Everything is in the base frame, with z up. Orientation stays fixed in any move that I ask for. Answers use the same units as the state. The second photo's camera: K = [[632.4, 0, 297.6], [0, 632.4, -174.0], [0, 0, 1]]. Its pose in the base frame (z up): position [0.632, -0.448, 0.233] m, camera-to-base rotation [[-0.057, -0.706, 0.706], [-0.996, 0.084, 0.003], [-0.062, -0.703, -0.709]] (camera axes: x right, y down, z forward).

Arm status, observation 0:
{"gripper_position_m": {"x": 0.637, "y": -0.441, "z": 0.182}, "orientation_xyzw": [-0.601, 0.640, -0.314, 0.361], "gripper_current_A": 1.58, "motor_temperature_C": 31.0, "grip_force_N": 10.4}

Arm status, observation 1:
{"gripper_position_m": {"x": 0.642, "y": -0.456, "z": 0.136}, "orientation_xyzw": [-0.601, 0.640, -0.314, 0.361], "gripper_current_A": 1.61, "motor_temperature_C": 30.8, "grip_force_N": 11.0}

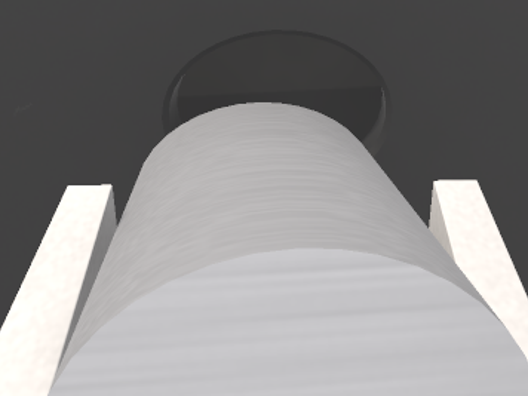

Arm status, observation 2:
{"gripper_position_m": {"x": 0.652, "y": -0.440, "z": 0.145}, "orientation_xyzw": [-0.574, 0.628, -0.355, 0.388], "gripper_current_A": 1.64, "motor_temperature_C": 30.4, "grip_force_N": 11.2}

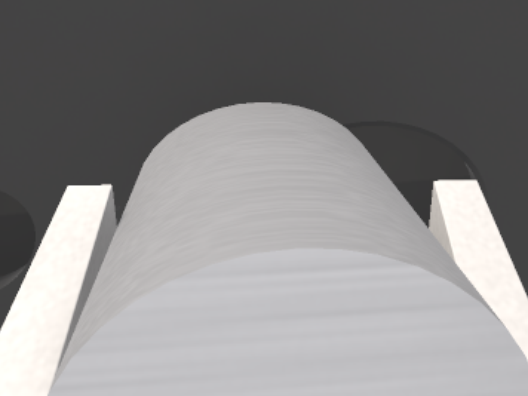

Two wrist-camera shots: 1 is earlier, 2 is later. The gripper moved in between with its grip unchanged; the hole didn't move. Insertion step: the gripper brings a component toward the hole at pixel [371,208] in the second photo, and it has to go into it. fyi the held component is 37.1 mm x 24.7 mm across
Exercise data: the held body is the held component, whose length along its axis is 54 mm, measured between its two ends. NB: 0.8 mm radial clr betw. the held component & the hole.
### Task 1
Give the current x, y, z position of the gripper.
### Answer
{"x": 0.652, "y": -0.440, "z": 0.145}
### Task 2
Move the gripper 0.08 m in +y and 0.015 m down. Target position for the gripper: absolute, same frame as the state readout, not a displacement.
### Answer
{"x": 0.652, "y": -0.360, "z": 0.130}
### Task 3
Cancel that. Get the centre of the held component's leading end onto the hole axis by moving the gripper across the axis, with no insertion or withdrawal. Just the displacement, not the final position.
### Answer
{"x": -0.008, "y": -0.018, "z": -0.005}
